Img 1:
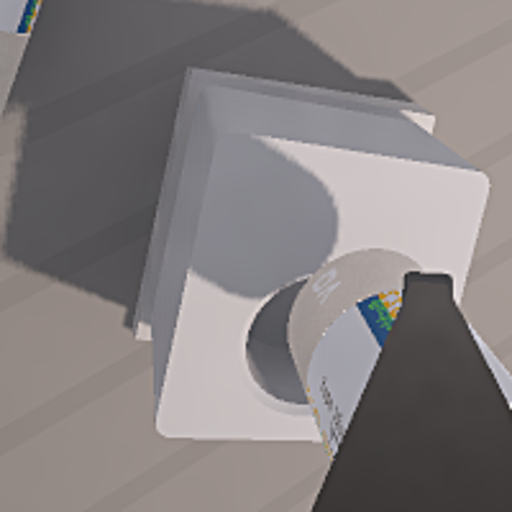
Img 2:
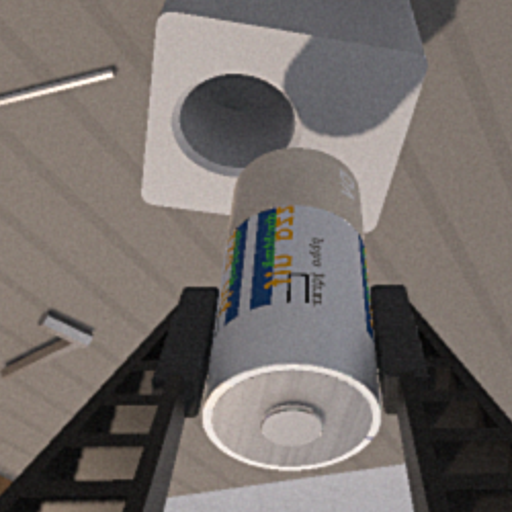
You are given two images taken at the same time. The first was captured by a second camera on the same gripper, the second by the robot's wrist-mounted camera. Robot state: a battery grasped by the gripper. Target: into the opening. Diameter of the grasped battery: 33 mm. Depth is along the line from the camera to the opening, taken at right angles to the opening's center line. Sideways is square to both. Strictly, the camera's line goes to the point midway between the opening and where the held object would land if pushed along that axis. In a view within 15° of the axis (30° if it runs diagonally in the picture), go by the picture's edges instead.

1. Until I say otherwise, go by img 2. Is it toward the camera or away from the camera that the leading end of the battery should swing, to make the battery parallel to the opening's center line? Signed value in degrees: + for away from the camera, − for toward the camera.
0
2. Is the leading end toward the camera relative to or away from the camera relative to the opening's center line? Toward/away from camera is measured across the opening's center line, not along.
away
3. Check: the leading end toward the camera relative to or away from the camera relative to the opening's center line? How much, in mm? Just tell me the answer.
away, 2.9 mm
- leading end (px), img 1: (365, 321)
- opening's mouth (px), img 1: (317, 345)
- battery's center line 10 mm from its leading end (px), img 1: (377, 343)
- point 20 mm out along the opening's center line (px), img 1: (336, 387)
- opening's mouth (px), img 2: (237, 126)
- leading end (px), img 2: (296, 196)
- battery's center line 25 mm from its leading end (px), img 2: (295, 270)
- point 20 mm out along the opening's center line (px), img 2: (230, 171)
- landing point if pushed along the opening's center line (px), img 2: (298, 139)
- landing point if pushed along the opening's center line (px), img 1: (339, 275)
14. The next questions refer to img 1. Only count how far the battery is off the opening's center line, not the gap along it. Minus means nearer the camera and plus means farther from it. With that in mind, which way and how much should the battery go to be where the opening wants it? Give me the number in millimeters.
+13.8 mm
